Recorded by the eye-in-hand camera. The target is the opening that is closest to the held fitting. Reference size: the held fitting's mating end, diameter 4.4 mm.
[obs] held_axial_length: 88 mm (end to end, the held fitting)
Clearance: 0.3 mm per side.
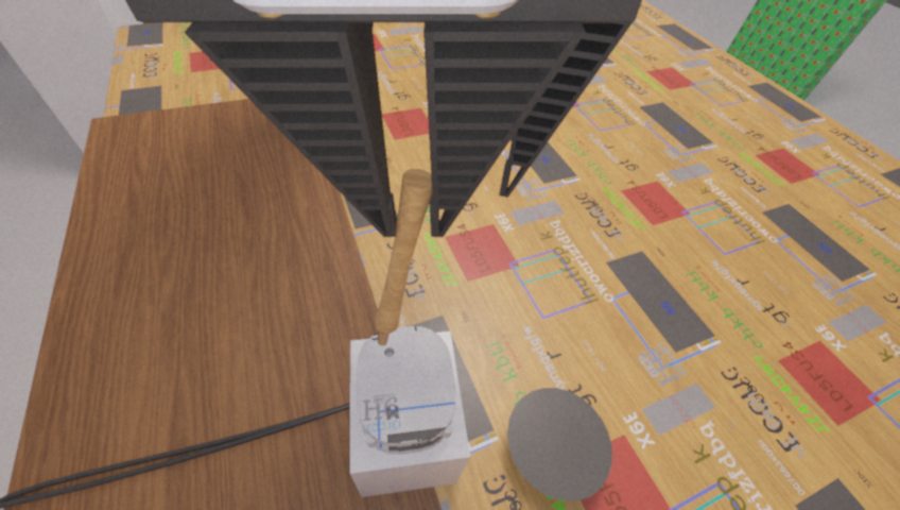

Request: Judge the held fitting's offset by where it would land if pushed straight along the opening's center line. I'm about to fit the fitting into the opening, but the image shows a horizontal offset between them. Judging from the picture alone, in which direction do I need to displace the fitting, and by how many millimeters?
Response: Right, 2.8 mm.
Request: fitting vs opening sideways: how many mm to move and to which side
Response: 2.8 mm, right
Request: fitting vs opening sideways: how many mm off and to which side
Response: 2.8 mm, left
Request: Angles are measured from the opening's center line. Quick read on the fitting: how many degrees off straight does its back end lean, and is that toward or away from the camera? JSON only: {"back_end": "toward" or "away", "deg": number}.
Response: {"back_end": "away", "deg": 5}
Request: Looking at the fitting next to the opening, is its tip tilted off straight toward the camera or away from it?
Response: Its tip is tilted off toward the camera.
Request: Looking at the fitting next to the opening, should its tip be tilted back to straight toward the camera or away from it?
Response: Its tip should be tilted back away from the camera.
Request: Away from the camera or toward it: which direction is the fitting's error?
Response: Toward the camera.
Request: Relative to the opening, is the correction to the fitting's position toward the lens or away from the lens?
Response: Away from the lens
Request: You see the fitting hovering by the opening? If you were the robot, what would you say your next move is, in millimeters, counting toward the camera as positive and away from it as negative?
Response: -5.1 mm
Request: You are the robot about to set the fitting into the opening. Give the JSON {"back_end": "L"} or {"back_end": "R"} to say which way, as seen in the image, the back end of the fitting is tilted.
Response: {"back_end": "R"}
